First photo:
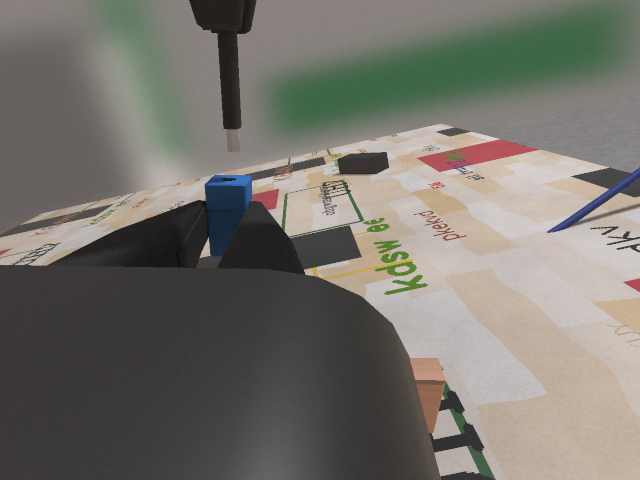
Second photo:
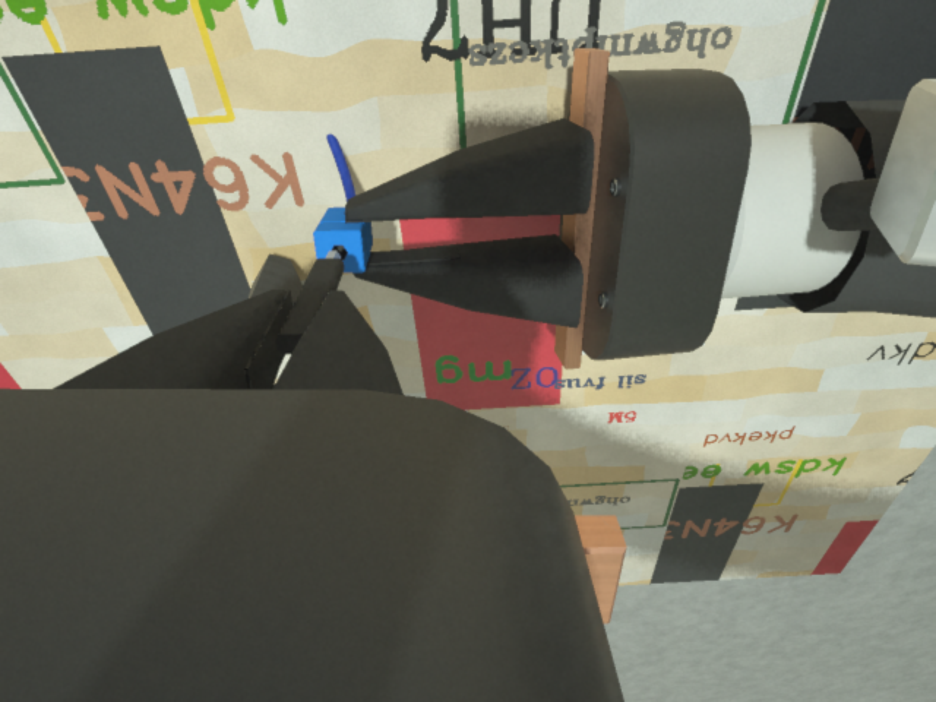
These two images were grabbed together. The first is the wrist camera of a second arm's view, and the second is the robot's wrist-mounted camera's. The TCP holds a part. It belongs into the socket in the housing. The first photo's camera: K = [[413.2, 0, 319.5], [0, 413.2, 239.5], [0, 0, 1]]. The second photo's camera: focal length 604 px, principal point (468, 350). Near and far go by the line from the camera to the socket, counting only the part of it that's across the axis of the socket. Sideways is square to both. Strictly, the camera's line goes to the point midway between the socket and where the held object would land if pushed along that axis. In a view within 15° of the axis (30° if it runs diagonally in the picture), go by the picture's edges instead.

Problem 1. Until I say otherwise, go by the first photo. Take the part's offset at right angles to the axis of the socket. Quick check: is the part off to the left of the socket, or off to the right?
It's off to the right.
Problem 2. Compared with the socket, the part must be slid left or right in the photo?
Left
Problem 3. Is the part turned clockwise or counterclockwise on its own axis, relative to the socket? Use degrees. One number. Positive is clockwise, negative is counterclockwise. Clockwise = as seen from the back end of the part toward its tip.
1
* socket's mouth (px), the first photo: (229, 179)
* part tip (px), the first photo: (234, 150)
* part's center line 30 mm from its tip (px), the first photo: (228, 45)
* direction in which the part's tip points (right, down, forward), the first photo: [-0.02, 0.93, 0.37]
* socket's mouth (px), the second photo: (339, 252)
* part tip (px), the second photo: (333, 256)
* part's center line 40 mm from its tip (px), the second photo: (304, 322)
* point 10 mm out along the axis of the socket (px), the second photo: (333, 265)
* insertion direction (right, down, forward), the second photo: [-0.03, -0.49, 0.87]
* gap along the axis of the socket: 9.1 mm
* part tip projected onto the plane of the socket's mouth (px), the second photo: (338, 245)
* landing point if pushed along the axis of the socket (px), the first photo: (235, 179)
